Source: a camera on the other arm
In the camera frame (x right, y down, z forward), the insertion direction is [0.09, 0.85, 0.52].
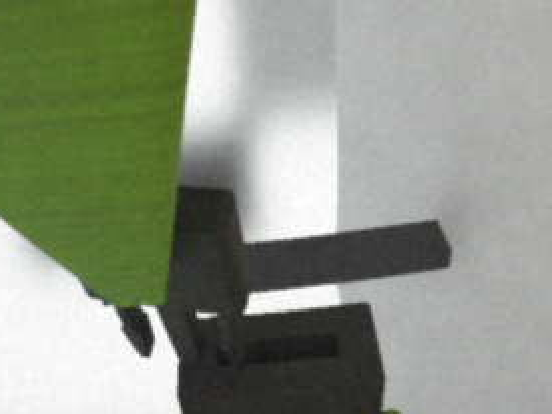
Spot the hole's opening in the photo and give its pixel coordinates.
(278, 349)
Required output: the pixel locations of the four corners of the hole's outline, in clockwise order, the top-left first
(215, 342), (338, 331), (342, 355), (215, 366)
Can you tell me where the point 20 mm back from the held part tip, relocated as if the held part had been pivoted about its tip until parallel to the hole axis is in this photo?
(175, 271)
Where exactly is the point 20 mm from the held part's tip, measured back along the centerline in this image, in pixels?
(169, 292)
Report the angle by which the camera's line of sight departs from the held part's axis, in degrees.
29 degrees
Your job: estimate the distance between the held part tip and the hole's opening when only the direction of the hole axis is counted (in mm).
1.8 mm
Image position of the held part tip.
(193, 353)
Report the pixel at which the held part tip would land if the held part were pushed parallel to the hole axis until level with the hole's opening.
(194, 359)
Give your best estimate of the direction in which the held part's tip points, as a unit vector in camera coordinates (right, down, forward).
[0.13, 0.73, 0.67]
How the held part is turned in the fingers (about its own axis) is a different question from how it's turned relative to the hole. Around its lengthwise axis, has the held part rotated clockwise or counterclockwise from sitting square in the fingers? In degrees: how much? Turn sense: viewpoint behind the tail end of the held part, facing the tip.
Clockwise, 13 degrees
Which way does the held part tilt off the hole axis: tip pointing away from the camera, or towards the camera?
Away
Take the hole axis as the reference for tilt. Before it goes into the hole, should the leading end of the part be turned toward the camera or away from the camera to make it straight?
toward
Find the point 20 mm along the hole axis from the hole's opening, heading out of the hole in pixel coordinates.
(271, 269)
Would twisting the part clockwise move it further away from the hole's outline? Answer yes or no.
Yes
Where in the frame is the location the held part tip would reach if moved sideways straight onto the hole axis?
(277, 343)
